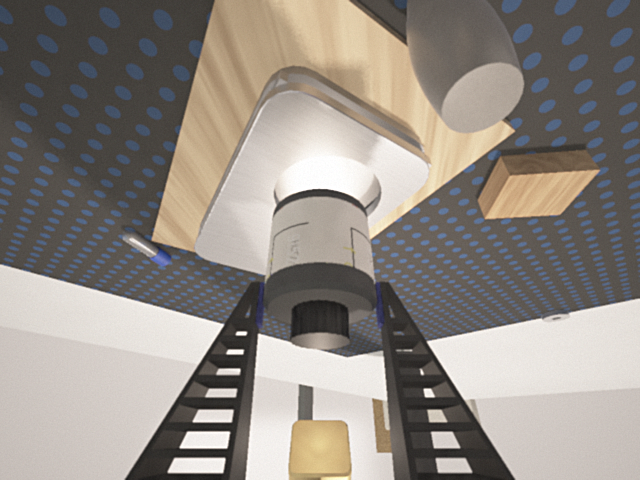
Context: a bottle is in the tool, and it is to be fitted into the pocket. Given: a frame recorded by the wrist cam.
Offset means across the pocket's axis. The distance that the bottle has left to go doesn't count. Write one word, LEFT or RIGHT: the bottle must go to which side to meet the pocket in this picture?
RIGHT
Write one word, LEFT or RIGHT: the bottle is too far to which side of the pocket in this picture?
LEFT
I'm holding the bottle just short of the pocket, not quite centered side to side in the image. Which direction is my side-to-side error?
Leftward.
